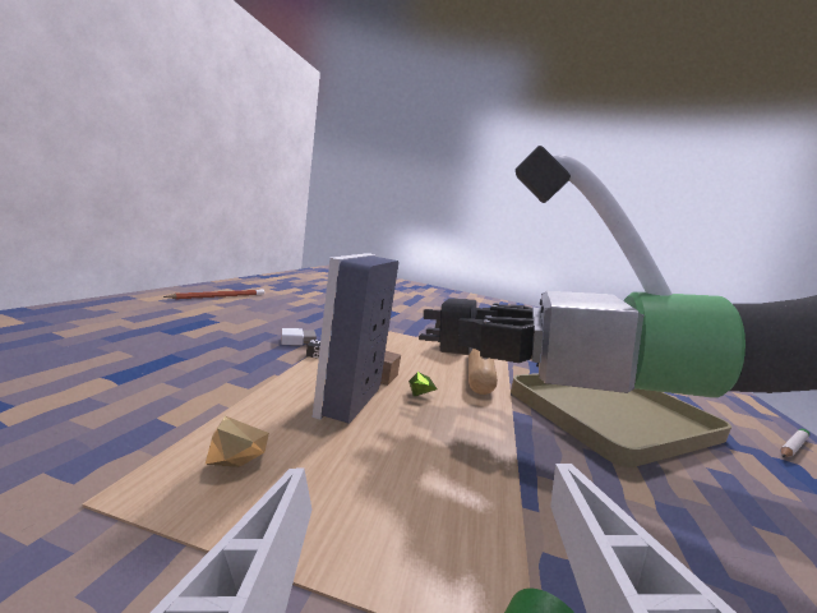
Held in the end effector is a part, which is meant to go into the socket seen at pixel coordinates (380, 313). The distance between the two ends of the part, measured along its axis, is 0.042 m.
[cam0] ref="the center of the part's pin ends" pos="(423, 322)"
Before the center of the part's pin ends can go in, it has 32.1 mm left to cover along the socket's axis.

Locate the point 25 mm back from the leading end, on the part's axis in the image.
(452, 325)
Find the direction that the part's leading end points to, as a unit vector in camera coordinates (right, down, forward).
[-0.95, -0.07, 0.29]
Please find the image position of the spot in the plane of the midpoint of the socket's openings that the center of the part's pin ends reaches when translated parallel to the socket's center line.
(387, 314)
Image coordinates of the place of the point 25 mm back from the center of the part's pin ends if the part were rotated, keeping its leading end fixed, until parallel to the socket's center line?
(452, 329)
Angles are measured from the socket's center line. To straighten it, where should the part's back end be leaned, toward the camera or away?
It should be leaned away from the camera.
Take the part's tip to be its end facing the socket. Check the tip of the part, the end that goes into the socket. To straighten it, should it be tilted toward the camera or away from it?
Toward the camera
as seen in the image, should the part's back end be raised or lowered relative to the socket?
it should be lowered.
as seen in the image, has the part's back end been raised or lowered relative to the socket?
it's been raised.
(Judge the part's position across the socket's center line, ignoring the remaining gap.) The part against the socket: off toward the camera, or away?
away
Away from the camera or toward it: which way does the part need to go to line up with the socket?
toward
